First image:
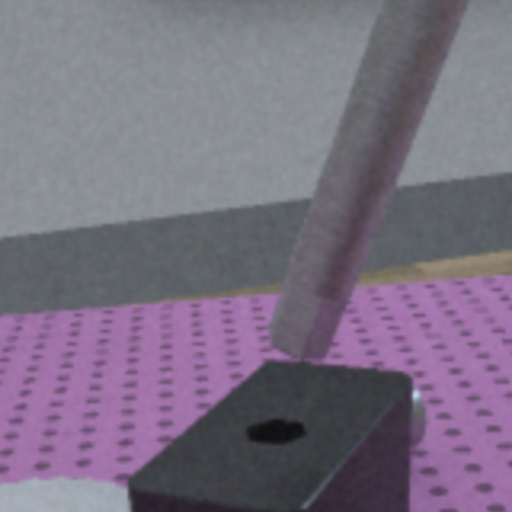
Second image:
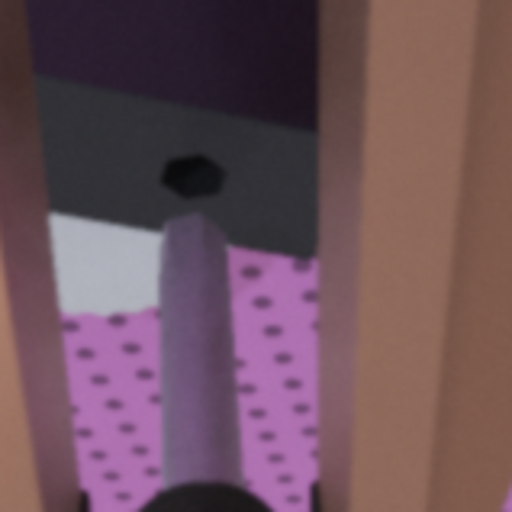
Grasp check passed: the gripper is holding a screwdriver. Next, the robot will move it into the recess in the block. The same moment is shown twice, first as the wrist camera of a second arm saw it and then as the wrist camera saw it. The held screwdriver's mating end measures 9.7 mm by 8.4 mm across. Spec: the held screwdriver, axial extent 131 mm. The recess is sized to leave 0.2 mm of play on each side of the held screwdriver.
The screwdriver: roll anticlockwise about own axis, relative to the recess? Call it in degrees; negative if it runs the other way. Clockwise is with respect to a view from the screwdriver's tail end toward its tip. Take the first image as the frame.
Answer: -2

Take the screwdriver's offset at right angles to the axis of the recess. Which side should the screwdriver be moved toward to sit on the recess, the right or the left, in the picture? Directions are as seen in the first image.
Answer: left

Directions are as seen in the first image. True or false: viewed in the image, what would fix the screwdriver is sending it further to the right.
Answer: False

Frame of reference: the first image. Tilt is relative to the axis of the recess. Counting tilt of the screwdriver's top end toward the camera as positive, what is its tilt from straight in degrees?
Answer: 6°

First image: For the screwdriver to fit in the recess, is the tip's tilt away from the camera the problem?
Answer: Yes

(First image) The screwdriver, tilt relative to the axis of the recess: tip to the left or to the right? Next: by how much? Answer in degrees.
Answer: 21 degrees left
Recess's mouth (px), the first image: [276, 431]
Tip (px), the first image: [295, 347]
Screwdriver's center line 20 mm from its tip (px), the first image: [344, 215]
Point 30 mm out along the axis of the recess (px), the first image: [266, 230]
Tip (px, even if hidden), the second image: [192, 240]
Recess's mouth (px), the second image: [193, 177]
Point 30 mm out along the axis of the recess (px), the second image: [191, 357]
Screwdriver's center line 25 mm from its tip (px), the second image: [197, 345]
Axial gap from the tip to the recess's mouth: 13 mm
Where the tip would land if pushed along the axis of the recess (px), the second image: [193, 161]
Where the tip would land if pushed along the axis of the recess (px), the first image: [298, 431]
